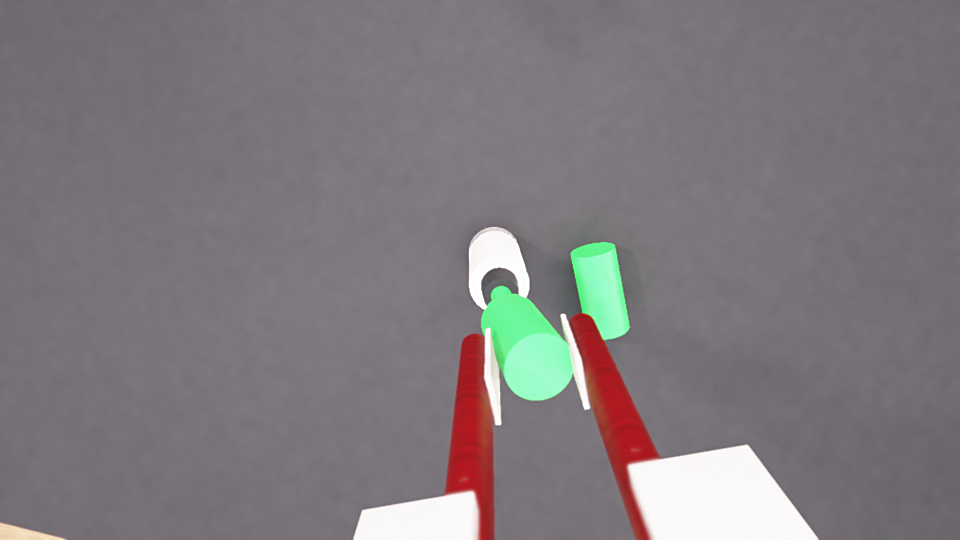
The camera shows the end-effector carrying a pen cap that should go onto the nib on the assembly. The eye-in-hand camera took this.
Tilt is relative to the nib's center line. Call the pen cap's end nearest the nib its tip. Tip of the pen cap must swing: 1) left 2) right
2
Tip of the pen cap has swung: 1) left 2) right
1
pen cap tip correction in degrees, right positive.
8
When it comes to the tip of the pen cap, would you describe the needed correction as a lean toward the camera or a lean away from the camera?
Toward
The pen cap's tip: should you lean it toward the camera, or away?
toward
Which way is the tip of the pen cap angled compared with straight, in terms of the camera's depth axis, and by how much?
Away from the camera, 2°
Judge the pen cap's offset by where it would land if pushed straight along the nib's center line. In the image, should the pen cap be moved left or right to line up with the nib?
Left
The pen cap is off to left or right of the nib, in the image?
Right
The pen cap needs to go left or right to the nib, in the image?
Left
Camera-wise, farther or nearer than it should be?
Farther
